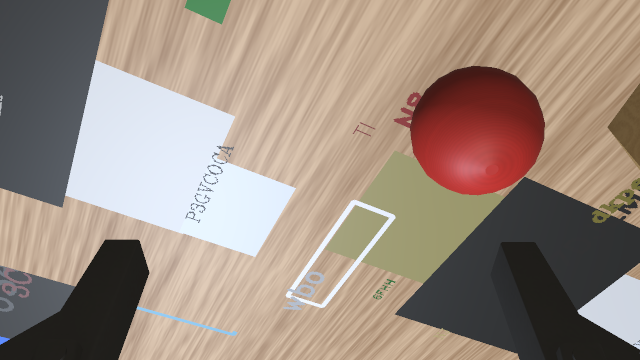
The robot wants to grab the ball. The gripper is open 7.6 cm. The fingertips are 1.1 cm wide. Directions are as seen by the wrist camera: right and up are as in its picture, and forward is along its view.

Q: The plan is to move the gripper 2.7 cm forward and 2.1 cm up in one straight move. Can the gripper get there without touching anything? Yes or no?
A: No

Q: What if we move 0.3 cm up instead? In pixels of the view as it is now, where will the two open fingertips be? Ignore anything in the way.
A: (144, 243) and (495, 245)

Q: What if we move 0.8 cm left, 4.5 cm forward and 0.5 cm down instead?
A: (170, 250) and (417, 251)
